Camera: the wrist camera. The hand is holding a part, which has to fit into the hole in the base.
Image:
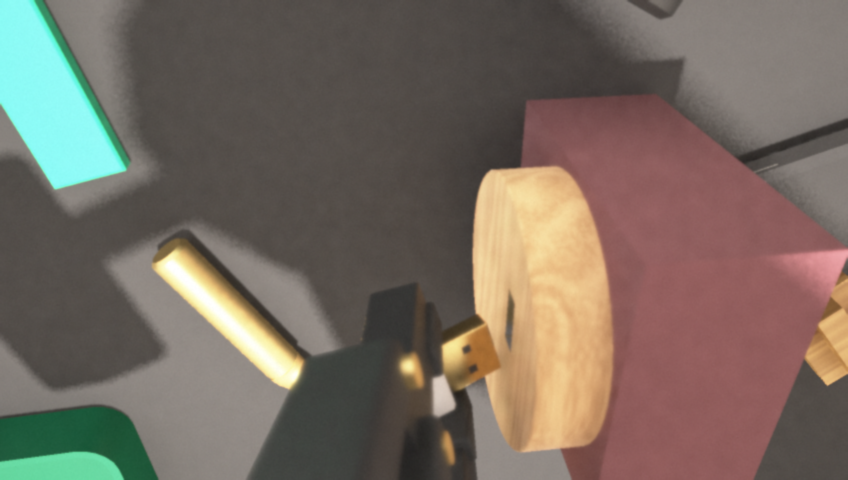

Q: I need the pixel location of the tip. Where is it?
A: (490, 340)
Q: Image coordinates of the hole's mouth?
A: (509, 320)
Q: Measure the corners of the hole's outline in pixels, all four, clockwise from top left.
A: (508, 287), (515, 303), (510, 353), (504, 336)
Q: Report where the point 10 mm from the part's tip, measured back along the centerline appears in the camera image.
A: (446, 362)
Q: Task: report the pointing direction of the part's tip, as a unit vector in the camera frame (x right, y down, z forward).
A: [0.89, -0.42, 0.17]
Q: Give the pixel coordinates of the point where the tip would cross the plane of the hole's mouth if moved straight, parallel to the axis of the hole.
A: (508, 338)
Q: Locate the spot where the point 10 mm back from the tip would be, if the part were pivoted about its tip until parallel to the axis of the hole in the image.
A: (441, 344)
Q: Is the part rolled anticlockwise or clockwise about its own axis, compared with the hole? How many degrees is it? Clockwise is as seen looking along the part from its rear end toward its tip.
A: anticlockwise, 6°
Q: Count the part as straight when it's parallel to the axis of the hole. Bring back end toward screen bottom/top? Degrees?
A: Toward screen top, 22°
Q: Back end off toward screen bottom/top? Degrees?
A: Toward screen bottom, 22°
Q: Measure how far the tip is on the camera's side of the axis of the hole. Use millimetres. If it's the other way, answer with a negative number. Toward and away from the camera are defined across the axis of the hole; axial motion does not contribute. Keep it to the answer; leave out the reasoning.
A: -3.2
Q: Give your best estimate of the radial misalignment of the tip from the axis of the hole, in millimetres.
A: 4.8 mm
